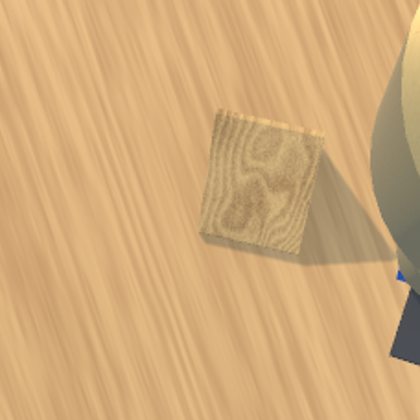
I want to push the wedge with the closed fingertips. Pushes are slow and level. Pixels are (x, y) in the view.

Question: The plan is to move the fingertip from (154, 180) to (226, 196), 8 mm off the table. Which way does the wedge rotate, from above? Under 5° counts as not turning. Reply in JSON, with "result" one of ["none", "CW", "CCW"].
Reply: {"result": "CCW"}
